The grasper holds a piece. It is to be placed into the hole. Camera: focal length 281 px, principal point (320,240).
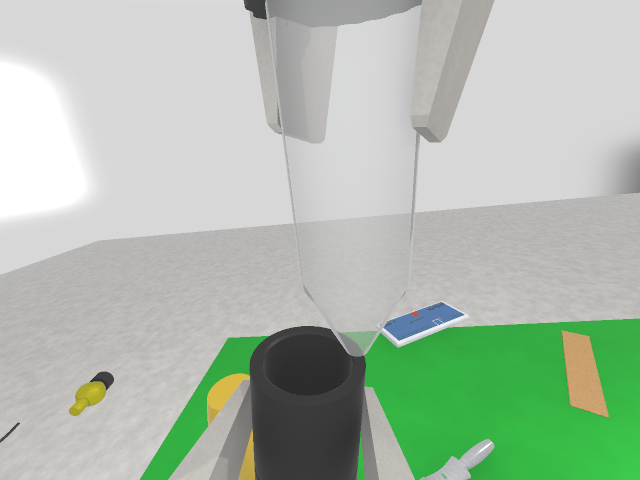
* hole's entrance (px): (308,358)
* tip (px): (356,347)
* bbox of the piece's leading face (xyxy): [345, 338, 368, 356]
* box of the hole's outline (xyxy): [263, 332, 352, 392]
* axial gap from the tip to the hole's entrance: 13 mm
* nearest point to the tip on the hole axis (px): (308,322)
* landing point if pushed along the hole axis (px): (354,387)
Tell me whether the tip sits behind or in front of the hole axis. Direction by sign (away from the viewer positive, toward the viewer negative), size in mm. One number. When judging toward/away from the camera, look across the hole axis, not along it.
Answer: -10
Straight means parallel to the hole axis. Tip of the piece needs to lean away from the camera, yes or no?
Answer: No
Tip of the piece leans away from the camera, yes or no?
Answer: Yes
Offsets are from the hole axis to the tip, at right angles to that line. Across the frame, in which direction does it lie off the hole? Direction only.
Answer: right
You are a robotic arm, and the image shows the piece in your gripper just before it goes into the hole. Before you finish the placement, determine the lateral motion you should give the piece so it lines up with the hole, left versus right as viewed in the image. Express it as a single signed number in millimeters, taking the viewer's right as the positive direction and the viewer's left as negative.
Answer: -14 mm
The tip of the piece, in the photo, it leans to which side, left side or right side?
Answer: right
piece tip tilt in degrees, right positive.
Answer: 5
